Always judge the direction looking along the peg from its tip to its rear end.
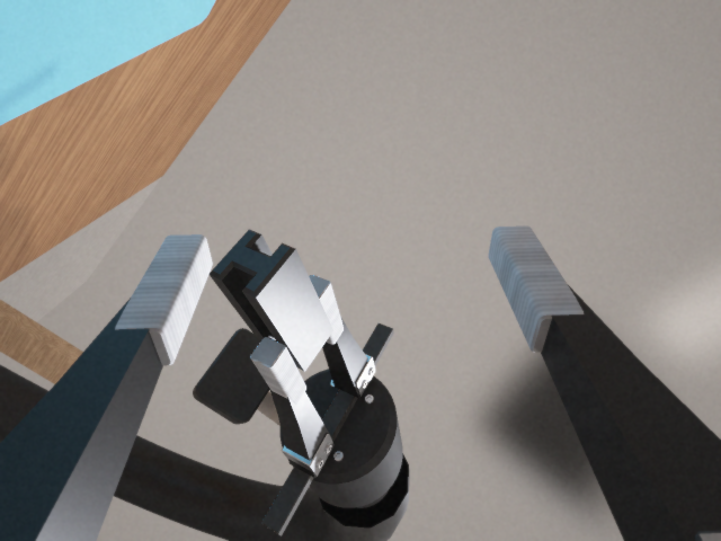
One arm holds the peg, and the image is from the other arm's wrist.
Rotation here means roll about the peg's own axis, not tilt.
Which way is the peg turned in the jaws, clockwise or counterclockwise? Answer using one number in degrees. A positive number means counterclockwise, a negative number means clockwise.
-4
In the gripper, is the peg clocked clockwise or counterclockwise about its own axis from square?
Clockwise
